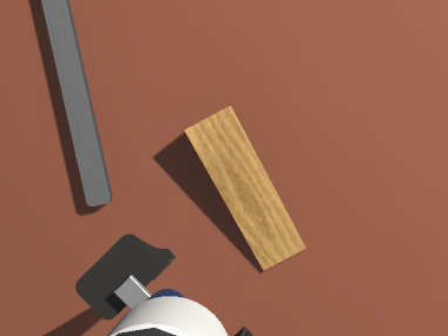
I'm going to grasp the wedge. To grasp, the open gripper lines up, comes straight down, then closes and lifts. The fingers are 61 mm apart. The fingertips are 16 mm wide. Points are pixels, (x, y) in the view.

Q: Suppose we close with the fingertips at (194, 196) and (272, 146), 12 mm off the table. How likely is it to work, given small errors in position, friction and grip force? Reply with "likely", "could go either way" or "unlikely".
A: likely
